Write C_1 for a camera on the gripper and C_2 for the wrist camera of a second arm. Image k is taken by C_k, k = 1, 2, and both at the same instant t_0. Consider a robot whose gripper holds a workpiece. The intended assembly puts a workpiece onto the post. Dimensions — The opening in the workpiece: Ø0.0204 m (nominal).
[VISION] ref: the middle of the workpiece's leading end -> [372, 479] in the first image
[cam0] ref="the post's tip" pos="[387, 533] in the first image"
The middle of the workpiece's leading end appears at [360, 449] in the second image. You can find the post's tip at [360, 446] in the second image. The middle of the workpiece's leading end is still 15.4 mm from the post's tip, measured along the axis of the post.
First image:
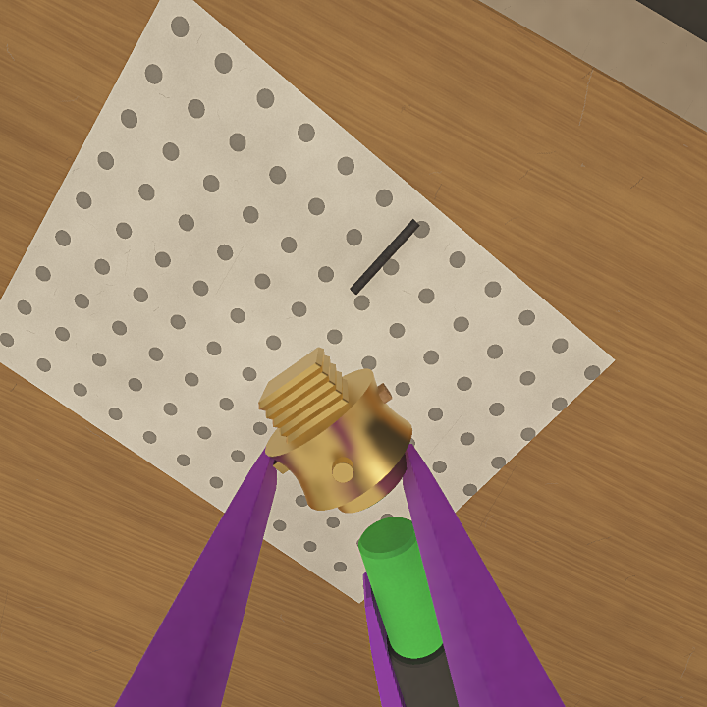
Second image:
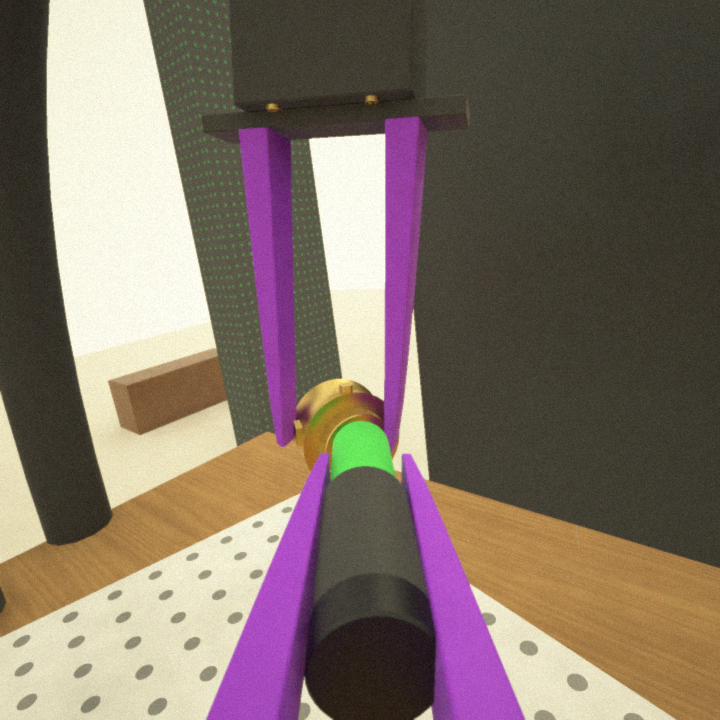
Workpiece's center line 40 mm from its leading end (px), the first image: [299, 384]
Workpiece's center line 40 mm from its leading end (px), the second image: [330, 416]
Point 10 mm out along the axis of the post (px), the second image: [359, 435]
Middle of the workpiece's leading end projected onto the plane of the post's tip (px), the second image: [361, 466]
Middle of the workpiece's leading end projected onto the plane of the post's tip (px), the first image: [385, 520]
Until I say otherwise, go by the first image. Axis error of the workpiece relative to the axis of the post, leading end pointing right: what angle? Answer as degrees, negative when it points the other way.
19
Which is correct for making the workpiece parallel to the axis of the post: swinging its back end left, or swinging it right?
Right
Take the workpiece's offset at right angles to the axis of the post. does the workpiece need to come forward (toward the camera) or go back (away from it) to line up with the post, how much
forward, 7.6 mm
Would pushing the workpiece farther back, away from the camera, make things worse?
Yes
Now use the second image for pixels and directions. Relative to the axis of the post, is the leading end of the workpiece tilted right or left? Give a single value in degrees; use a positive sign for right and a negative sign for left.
19
